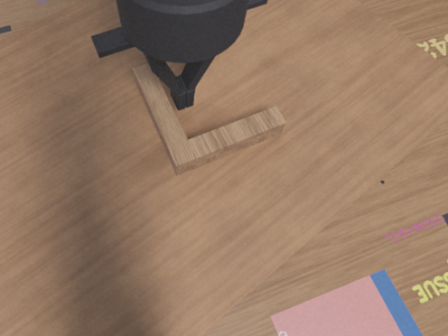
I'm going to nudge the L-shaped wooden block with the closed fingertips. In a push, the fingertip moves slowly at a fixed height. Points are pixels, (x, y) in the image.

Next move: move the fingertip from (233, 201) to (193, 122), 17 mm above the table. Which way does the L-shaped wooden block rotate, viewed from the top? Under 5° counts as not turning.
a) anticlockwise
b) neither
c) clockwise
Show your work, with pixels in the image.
In the image, it goes mostly up.
The center of mass is at (194, 125).
The push's line passes through the center of mass.
Pushing up, through the center of mass, slides it with almost no turn.
Answer: b
